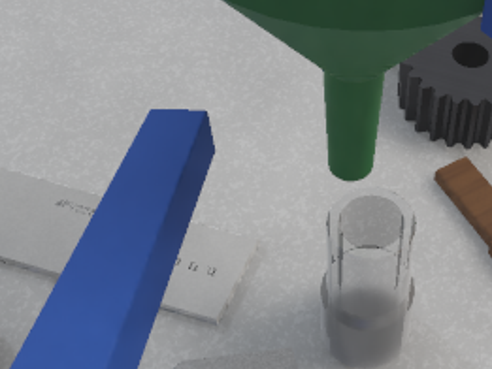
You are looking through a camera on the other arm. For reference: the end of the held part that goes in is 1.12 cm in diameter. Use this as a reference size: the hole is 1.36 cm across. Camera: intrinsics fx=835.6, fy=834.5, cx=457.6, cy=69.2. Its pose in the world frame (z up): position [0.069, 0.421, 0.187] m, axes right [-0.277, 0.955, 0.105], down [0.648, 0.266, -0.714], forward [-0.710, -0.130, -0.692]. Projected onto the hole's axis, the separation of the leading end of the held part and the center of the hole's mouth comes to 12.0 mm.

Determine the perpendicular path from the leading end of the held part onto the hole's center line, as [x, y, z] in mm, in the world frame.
[3.7, 6.2, 0.0]

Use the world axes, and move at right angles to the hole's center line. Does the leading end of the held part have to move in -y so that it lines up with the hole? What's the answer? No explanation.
no

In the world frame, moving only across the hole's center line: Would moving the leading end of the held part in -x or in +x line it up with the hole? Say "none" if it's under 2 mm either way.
+x

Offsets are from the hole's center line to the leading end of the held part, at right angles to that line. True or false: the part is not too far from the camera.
False

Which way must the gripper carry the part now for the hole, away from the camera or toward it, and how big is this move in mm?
Toward the camera, 5.5 mm.

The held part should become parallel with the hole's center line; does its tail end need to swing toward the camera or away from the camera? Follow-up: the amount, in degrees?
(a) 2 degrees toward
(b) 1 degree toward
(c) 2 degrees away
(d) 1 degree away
c

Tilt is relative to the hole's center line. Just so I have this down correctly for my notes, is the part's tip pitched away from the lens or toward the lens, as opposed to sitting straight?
Away

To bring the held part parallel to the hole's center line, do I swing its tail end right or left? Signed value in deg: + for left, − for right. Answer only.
0

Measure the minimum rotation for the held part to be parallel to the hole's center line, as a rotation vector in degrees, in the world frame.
[1, -2, 0]

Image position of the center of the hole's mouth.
(371, 221)

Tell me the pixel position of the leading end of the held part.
(350, 163)

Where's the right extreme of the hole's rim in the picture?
(404, 222)

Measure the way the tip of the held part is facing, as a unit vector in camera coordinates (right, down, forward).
[-0.11, 0.69, 0.72]

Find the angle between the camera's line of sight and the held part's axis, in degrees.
37

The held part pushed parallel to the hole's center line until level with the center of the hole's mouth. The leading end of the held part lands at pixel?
(350, 199)
